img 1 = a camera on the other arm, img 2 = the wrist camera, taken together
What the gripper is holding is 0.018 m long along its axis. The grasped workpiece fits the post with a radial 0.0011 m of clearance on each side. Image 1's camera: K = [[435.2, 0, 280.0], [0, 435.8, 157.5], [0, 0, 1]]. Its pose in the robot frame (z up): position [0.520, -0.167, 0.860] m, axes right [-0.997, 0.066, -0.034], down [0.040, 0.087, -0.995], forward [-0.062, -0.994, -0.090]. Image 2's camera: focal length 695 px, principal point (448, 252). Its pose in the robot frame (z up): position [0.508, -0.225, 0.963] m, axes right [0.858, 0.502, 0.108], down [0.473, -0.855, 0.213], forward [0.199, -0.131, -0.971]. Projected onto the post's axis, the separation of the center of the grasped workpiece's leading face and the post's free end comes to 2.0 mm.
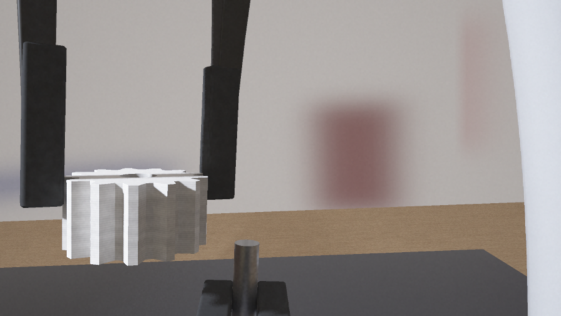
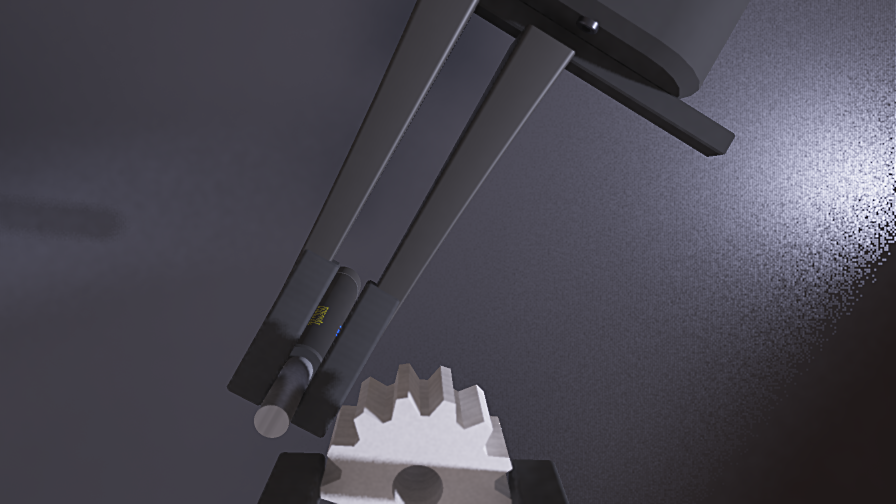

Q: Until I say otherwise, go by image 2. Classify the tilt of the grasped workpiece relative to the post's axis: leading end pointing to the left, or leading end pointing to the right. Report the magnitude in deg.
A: left, 1°
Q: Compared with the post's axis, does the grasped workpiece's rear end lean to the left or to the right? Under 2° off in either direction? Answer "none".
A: none
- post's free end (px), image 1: (247, 242)
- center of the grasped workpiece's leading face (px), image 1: (137, 243)
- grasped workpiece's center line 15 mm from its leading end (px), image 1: (138, 187)
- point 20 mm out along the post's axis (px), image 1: (249, 175)
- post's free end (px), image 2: (271, 421)
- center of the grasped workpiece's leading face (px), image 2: (417, 443)
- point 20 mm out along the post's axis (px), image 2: (247, 468)
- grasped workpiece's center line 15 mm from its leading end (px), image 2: (417, 479)
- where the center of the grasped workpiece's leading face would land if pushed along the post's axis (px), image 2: (417, 439)
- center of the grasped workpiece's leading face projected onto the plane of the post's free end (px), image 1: (137, 251)
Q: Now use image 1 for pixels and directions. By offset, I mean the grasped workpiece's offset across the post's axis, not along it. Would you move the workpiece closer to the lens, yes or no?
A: No
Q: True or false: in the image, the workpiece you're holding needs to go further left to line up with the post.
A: False
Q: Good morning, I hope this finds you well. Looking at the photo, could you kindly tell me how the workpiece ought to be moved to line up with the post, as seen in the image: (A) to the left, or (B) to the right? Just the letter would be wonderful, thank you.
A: B
